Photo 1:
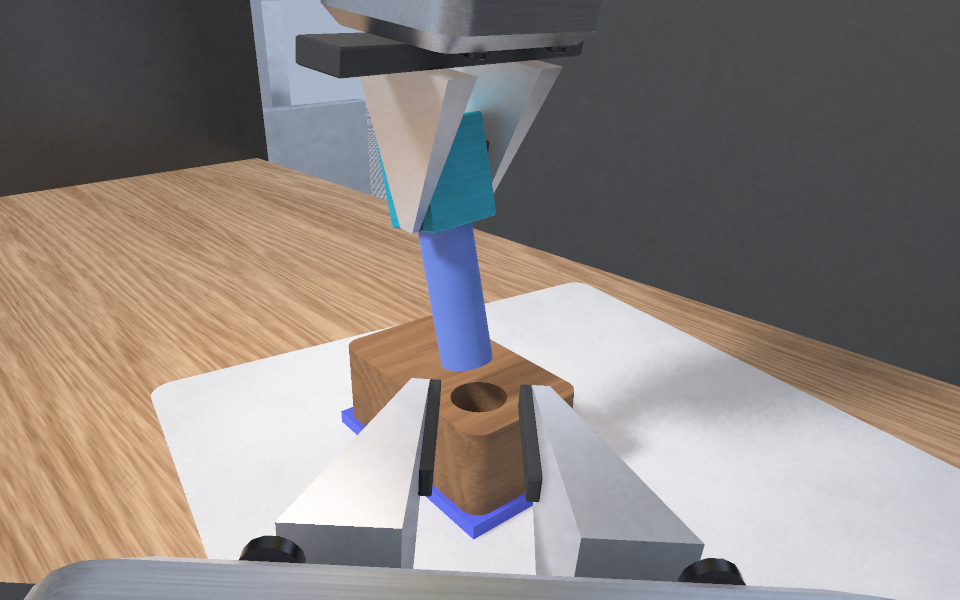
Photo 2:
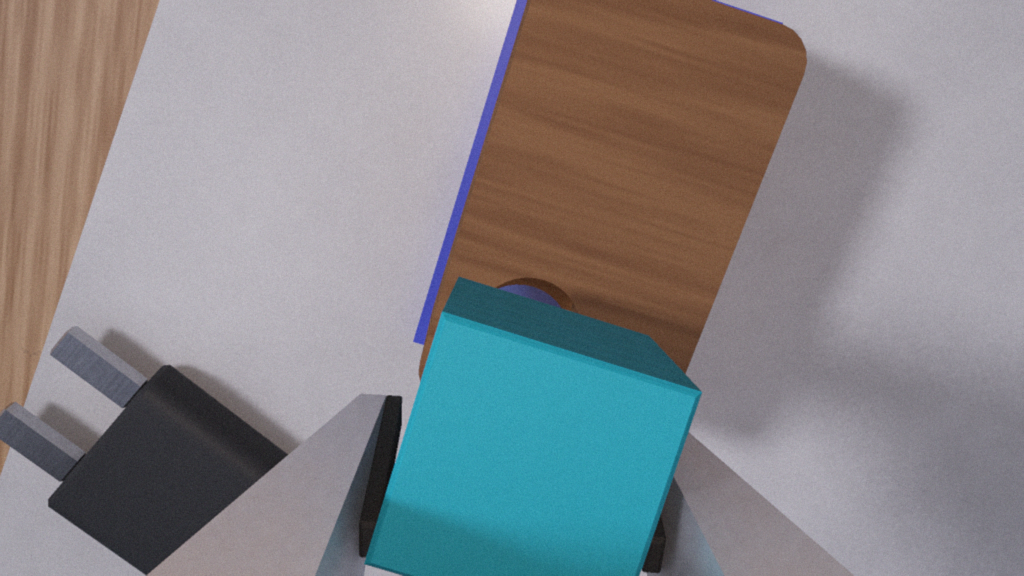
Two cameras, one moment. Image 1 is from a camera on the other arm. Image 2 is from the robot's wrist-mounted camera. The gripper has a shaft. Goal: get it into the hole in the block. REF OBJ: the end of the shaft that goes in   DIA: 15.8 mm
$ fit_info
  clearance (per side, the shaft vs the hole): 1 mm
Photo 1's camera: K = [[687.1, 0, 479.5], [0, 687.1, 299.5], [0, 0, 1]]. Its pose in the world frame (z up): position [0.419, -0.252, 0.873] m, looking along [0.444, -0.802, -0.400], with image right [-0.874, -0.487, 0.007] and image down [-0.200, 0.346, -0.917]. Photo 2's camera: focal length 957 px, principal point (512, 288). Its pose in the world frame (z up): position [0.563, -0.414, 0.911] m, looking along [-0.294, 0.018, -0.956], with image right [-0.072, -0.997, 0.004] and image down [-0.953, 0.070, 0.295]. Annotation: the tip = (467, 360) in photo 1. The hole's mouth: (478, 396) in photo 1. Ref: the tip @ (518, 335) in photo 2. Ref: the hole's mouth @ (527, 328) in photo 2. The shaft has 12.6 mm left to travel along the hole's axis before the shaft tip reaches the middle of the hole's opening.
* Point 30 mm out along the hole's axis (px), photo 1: (479, 309)
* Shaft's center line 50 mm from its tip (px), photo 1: (440, 198)
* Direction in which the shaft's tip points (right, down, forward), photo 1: [0.15, 0.94, 0.30]
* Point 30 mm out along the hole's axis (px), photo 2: (531, 401)
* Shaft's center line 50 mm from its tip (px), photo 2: (525, 413)
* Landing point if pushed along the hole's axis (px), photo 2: (517, 309)
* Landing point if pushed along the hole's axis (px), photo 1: (467, 395)

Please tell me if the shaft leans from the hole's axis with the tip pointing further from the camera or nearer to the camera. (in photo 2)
Further

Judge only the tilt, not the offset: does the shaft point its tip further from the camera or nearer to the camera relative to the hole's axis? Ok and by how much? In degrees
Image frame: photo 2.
Further, 11°

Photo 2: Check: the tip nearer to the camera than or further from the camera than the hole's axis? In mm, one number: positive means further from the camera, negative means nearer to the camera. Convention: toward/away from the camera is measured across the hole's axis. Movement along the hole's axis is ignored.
-3.4

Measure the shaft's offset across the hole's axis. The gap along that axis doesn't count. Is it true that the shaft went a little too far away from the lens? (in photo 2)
No

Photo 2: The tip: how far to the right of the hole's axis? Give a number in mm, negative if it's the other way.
-1.5

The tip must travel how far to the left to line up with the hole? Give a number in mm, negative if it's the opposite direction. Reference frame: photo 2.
-1.5
